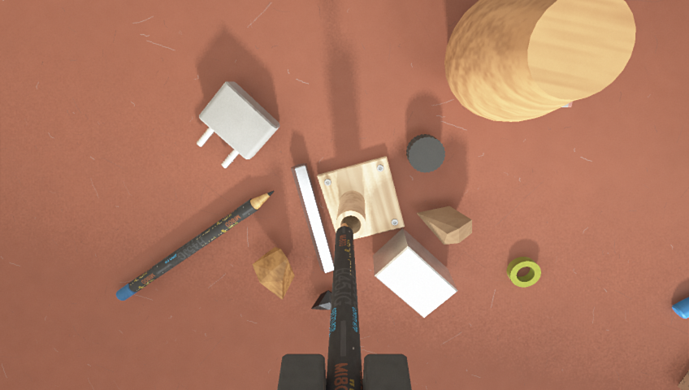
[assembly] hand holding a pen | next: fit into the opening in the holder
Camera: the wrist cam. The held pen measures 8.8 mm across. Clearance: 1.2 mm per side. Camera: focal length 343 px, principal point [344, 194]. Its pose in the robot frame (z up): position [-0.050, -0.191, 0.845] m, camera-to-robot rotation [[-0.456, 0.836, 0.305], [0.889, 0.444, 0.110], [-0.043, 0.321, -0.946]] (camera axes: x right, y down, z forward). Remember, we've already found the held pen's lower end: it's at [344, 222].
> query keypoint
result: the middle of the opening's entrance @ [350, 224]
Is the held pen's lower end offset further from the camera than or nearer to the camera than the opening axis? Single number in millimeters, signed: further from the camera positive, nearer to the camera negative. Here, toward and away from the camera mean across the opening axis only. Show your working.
Leading end at [344, 222], opening at [350, 224]
Gap along the axis ≈ 0.2 mm
Pushed straight in, it lands at [344, 222]
Its miss has a component of 2.0 px nearer to the camera
Scale that way ≈ 1.7 px/mm
Offset = 2.0 / 1.7 = 1.2 mm
Final answer: -1.2
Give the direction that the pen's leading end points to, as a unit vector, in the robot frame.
[0.06, -0.02, -1.00]
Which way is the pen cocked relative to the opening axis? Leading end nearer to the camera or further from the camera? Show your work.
Leading end at [344, 222]
50 mm back along its center line: [344, 267]
If it were straight, that would be at [339, 272]
The difference has a component of 5.2 px nearer to the camera
At about 2.18 px/mm, that's 5.2 / 2.18 = 2.4 mm
Its back end leans asin(2.4 / 50) = 3° that way, so its leading end points further from the camera
Final answer: further
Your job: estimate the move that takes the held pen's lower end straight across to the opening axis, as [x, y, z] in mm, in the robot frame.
[-0.3, 3.7, 0.0]
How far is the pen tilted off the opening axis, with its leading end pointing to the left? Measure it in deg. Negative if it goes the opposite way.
2
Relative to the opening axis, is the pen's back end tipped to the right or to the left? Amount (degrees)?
right, 2°
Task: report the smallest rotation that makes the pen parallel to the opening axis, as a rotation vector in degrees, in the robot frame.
[1, 3, 0]
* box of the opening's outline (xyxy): [340, 215, 360, 234]
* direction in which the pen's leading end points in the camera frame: [0.00, -0.28, 0.96]
